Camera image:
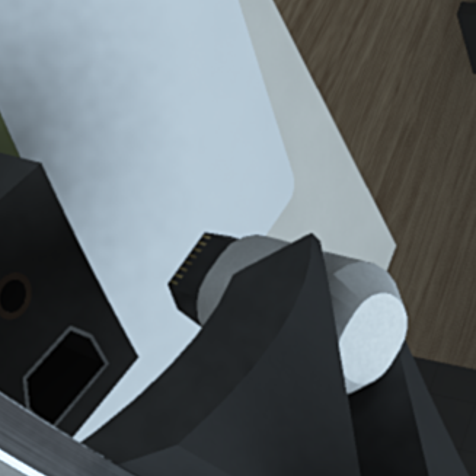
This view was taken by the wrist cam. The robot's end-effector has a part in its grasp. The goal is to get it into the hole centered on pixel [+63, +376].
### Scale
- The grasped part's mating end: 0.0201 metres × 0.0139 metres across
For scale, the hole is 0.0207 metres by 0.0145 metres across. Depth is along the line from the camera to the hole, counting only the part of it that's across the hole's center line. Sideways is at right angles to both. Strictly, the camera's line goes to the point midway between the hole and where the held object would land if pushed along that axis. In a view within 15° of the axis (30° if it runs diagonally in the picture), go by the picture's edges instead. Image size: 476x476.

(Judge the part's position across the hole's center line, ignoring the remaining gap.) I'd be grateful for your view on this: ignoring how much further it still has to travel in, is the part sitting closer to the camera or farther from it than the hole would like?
farther
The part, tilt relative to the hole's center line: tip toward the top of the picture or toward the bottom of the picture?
Up
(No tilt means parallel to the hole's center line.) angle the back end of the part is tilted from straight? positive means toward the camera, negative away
+24.2°
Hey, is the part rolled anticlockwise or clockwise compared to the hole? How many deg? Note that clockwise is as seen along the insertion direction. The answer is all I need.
17.3° anticlockwise
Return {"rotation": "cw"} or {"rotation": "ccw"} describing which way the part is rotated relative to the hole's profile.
{"rotation": "ccw"}
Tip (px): [207, 275]
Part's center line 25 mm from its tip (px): [270, 300]
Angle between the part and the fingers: 48.4°
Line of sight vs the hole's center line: 47.7°
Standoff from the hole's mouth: 14.3 mm
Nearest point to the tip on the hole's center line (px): [112, 399]
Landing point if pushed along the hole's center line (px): [157, 261]
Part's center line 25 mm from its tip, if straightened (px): [306, 300]
